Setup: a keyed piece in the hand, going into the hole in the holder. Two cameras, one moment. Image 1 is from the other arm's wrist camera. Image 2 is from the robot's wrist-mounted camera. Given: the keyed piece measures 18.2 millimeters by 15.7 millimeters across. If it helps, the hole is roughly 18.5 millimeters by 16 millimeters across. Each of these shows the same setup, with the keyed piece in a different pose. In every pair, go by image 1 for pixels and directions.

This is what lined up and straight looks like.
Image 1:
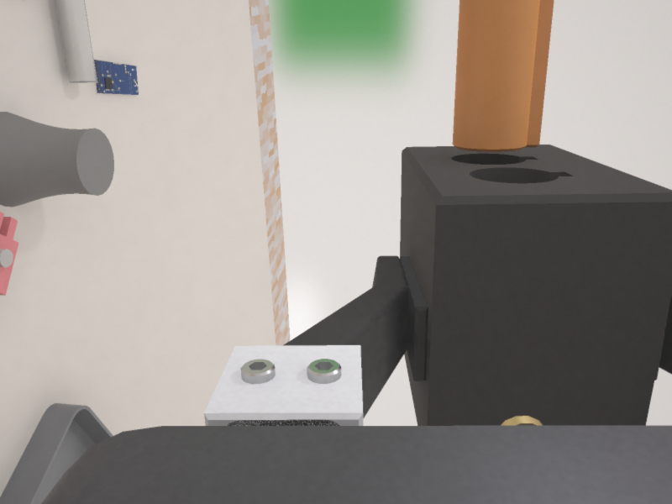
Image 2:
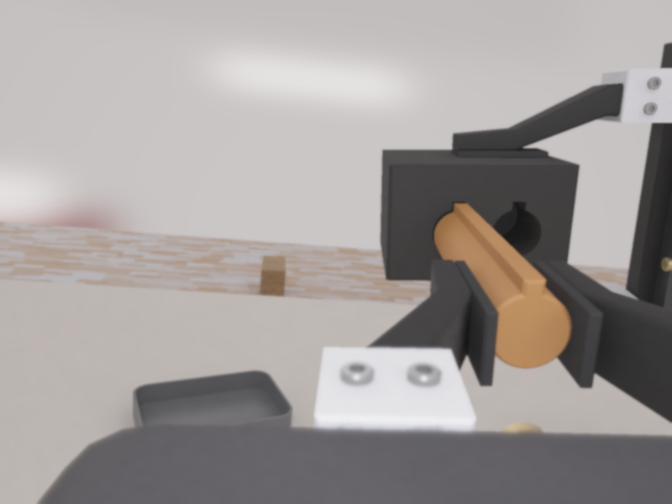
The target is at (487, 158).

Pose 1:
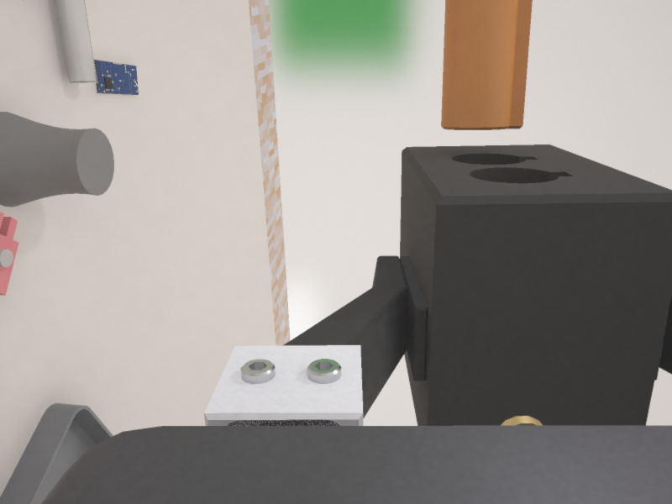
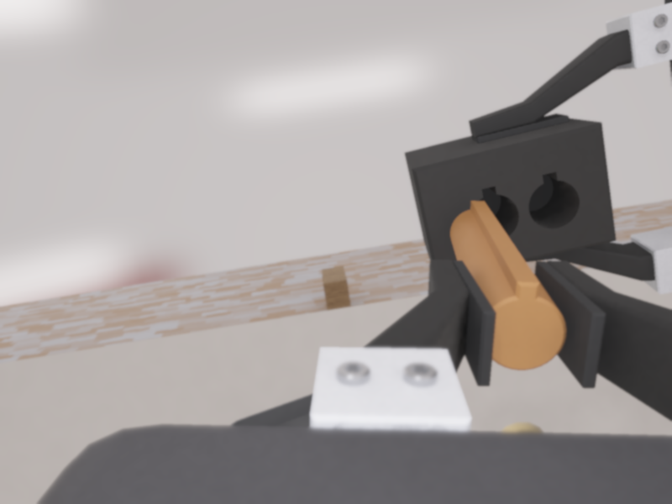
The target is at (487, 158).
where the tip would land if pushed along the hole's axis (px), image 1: (473, 153)

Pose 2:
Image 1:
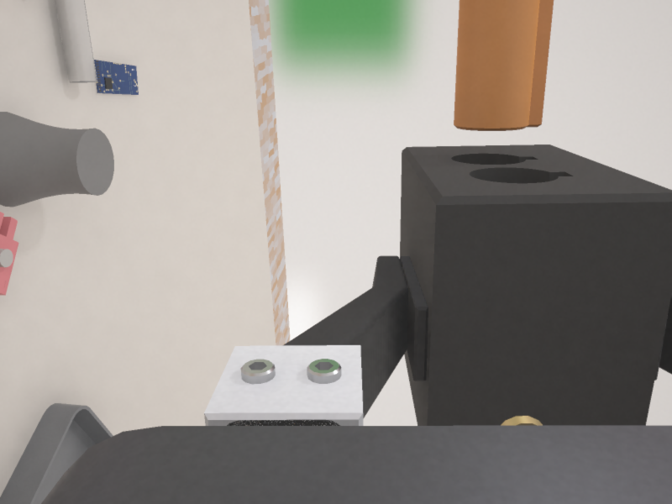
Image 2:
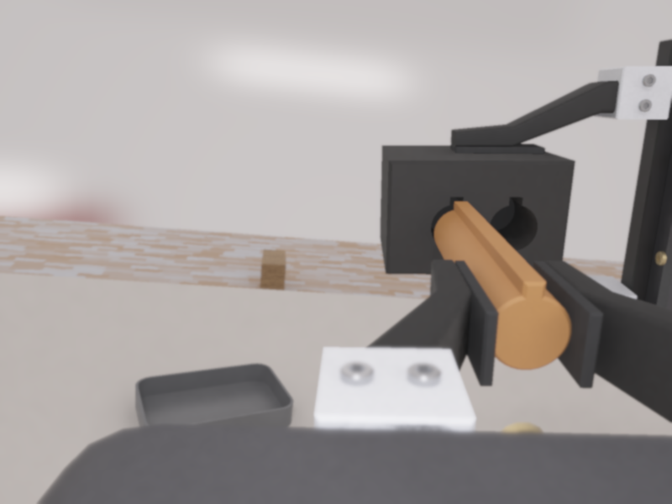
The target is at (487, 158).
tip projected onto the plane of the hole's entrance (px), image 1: (488, 158)

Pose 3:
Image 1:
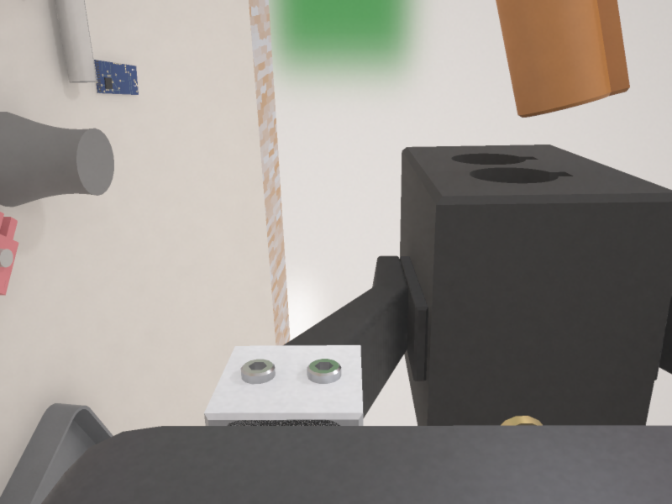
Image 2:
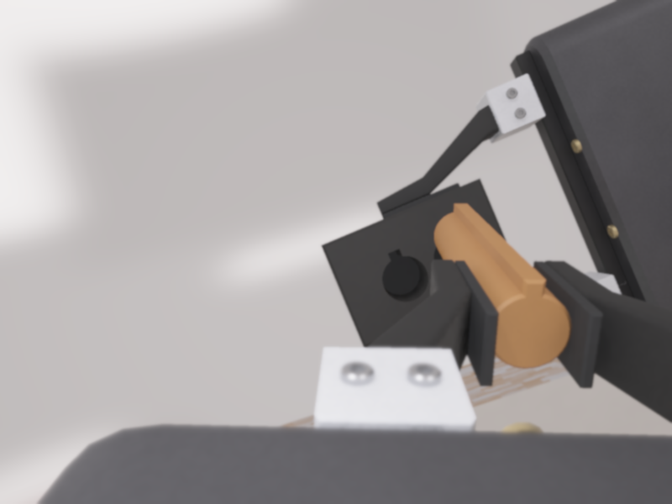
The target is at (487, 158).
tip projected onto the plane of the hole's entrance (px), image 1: (556, 175)

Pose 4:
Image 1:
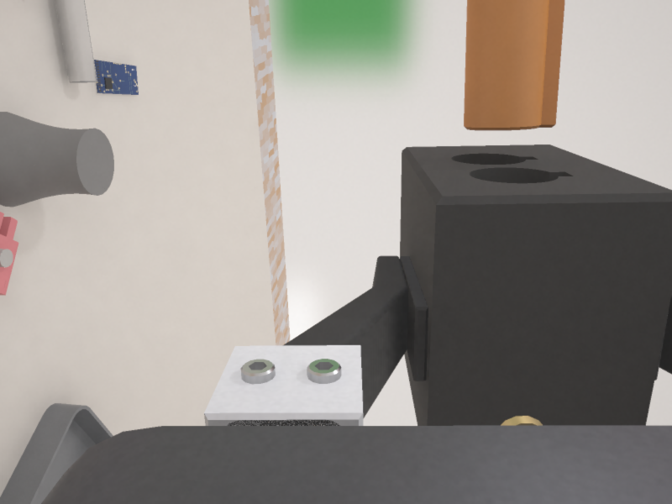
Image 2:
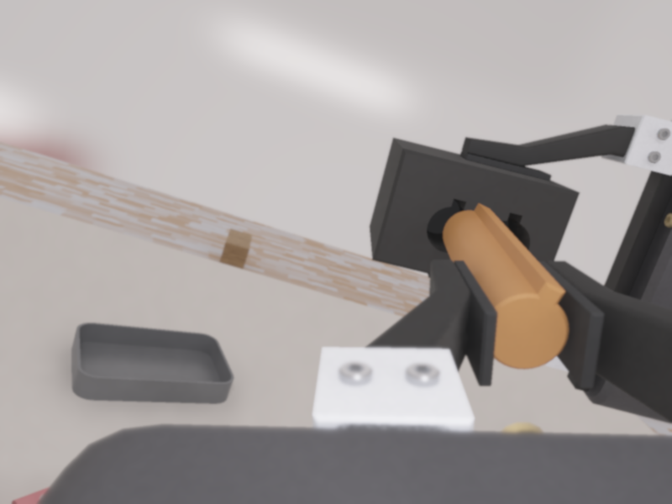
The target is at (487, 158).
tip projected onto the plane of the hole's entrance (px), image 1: (499, 161)
